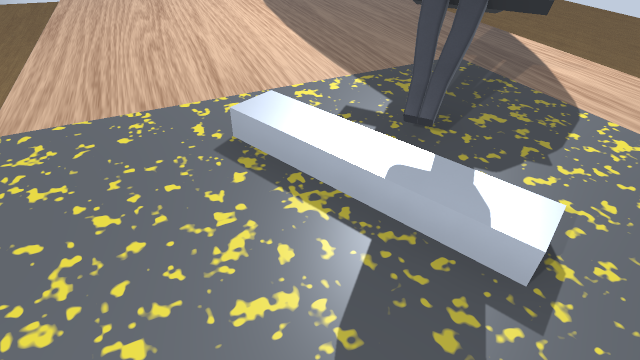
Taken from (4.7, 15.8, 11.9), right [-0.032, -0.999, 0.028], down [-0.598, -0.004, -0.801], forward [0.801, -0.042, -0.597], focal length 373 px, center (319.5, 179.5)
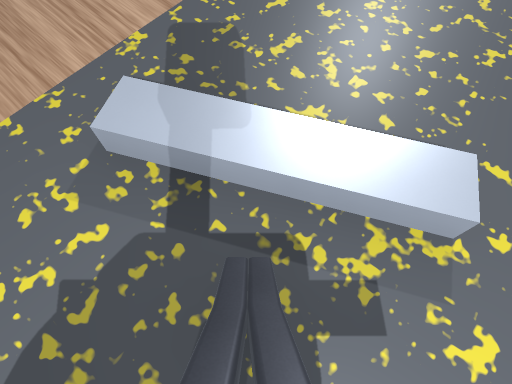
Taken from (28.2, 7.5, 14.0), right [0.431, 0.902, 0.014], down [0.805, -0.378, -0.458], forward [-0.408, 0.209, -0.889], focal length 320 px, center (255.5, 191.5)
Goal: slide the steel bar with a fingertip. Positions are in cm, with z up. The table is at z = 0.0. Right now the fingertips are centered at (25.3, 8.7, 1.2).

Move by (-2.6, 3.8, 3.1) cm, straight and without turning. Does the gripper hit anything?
No
